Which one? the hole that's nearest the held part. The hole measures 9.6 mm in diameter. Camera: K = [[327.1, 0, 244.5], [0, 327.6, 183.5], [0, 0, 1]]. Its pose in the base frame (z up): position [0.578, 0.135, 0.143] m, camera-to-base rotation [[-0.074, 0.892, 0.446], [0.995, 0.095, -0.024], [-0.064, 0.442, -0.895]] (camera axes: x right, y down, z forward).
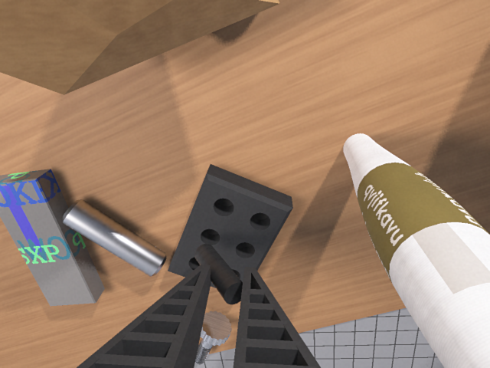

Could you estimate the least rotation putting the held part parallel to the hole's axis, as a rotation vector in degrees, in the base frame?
[31, 9, 0]
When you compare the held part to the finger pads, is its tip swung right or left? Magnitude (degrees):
31° left
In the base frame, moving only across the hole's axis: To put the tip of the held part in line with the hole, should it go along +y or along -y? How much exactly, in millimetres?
0.7 mm +y
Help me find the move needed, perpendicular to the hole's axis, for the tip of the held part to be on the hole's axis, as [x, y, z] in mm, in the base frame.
[0.1, 0.7, 0.0]
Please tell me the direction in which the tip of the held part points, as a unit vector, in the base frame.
[0.15, -0.51, -0.85]
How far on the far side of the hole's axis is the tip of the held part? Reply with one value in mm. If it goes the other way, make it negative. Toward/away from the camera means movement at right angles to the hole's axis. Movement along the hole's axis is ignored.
0.0
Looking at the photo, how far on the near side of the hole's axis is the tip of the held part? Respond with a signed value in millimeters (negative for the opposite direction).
0.0
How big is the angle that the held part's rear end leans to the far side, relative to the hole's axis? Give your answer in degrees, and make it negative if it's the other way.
-16
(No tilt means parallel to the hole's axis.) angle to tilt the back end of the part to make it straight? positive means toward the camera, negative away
-16°
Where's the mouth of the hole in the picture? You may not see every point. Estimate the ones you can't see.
[210, 237]
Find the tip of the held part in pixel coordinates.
[204, 252]
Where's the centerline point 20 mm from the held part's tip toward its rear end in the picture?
[222, 276]
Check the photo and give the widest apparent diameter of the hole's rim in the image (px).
20
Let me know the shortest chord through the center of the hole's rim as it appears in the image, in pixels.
16
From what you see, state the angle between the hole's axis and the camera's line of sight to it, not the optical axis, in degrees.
37
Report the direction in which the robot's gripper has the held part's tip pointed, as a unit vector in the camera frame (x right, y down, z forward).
[-0.46, -0.29, 0.84]
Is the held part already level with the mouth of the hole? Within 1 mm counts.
No
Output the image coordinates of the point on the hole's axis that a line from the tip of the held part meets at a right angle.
[205, 253]
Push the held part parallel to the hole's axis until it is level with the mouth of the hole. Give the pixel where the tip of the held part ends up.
[208, 236]
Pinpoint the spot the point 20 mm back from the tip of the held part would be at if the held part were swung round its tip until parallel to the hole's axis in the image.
[195, 284]
